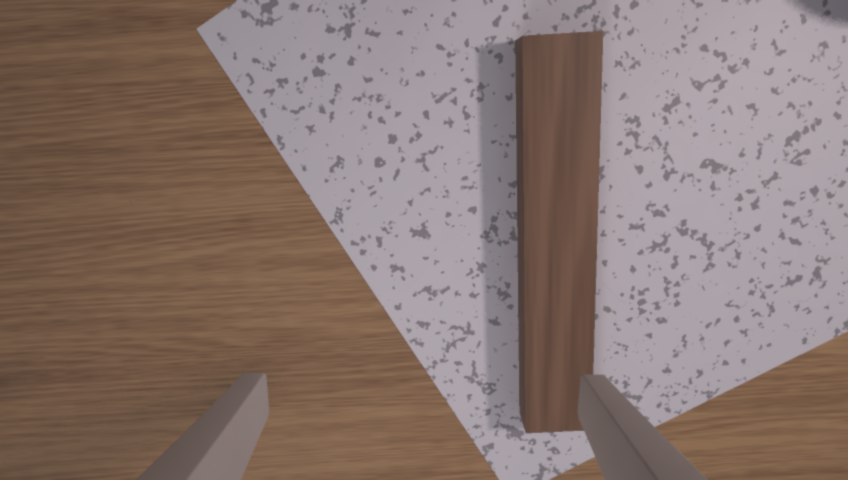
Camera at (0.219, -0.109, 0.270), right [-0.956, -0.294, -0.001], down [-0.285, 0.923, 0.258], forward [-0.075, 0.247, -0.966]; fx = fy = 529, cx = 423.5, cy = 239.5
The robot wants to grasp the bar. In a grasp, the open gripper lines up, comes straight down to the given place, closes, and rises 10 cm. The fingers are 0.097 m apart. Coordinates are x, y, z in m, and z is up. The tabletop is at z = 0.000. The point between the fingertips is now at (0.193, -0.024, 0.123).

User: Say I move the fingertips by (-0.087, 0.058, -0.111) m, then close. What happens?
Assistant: It's held firmly, and lifts cleanly.
